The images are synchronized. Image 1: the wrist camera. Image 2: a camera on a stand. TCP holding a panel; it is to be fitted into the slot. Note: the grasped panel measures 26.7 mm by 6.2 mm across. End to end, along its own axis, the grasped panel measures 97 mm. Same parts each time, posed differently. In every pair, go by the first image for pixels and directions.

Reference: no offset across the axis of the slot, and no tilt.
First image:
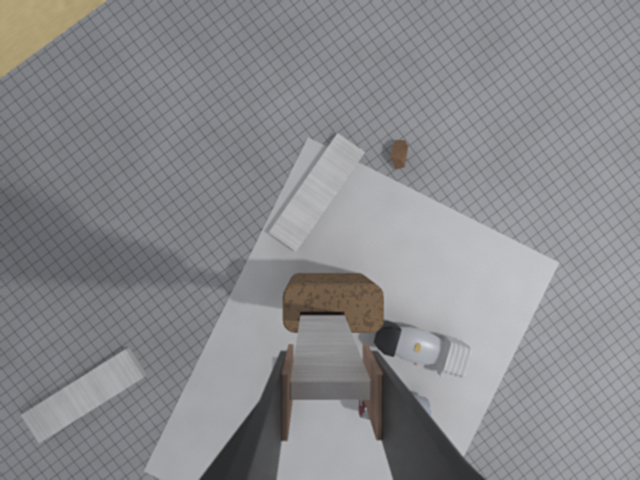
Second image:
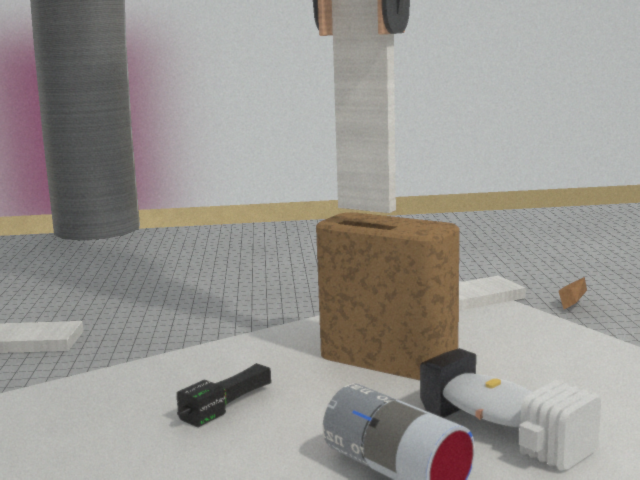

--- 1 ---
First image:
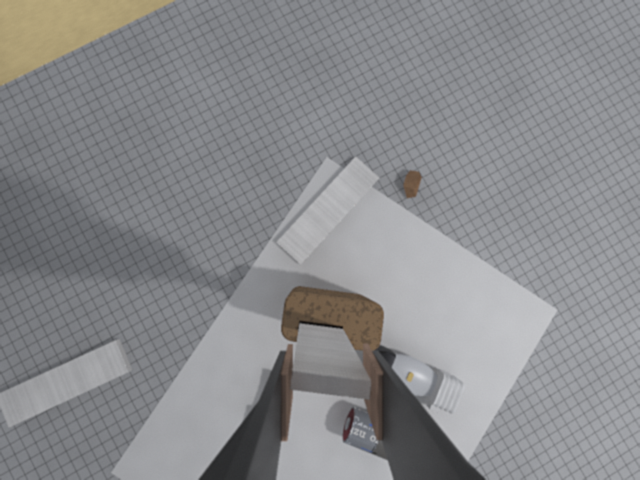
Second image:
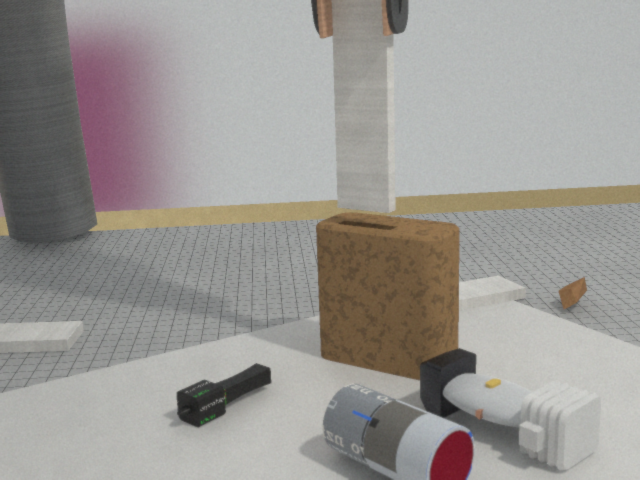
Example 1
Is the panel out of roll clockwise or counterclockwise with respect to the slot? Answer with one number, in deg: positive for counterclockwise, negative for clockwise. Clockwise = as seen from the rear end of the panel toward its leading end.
0
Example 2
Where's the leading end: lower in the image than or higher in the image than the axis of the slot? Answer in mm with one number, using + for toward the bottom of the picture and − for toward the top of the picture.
0.0
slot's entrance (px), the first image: [320, 329]
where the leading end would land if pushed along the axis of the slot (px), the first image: [320, 329]

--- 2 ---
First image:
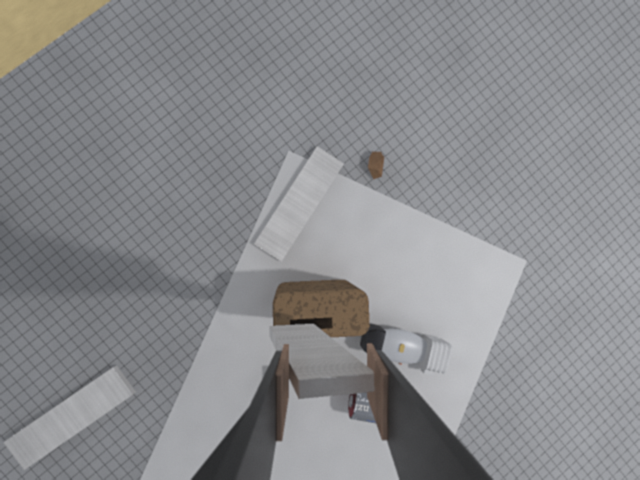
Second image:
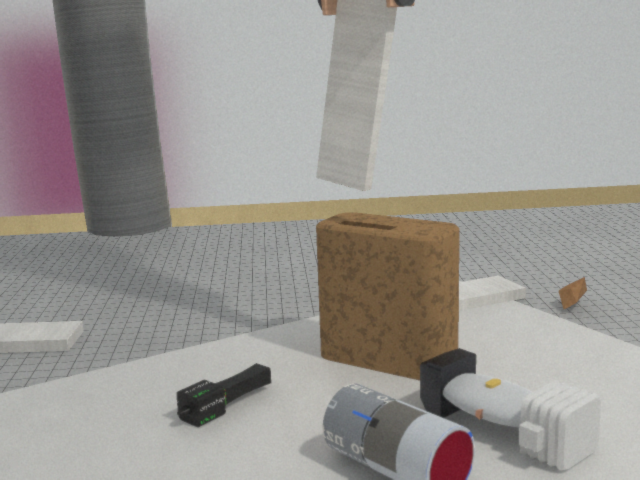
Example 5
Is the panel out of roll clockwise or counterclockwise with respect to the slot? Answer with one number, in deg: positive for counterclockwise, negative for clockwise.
-2
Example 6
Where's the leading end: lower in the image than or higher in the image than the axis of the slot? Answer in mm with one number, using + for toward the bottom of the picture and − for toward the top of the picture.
-0.8
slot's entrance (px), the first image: [311, 324]
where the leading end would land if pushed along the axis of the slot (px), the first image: [291, 323]
